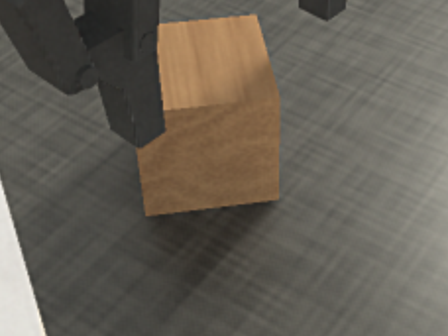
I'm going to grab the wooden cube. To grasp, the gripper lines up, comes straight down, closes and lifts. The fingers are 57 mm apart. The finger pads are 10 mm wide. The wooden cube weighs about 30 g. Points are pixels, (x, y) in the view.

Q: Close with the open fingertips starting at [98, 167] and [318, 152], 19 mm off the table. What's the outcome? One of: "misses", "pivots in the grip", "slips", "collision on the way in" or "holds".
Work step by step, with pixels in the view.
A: Way in: clear.
The fingers overlap it by 18 mm from their tips.
Width at the pads: 36 mm
Once gripped, the pads press on it head-on.
Weight: about 30 g
Center of mass: [201, 114], 18 mm horizontally from the middle of where it's gripped
The pads can hold that.
Answer: holds
